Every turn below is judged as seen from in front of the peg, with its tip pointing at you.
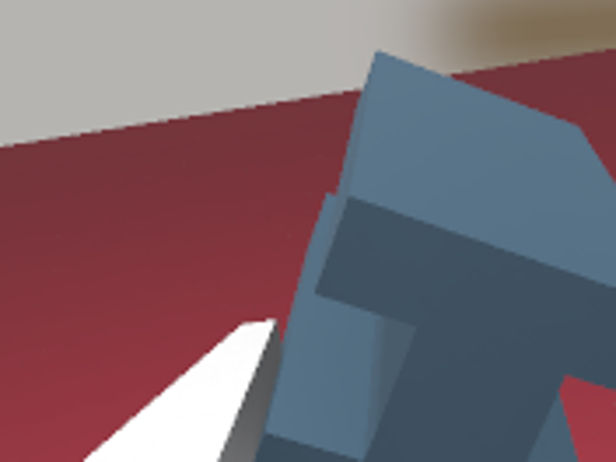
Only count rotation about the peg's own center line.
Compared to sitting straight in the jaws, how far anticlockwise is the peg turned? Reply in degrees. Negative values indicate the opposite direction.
26
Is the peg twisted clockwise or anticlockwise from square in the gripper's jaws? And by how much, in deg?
Anticlockwise, 26°
